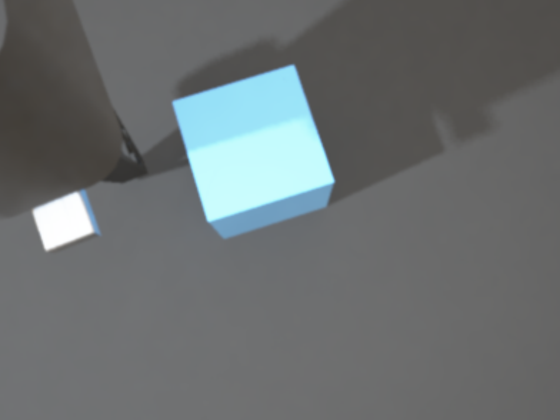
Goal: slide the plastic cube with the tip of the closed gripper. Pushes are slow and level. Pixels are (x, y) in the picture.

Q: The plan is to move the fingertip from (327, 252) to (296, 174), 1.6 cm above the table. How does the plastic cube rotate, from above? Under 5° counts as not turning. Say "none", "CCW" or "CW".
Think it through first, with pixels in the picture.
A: In the picture, it goes mostly up.
The center of mass is at (256, 158). Projected to the push's height, it's at (257, 164).
The push's line passes right of the center of mass.
Pushing up, right of the center of mass, turns it counterclockwise.
Answer: CCW
